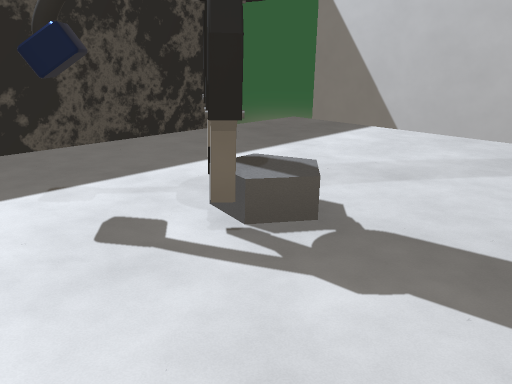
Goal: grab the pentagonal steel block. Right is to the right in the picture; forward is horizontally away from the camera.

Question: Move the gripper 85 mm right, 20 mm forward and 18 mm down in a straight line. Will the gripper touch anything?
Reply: Yes
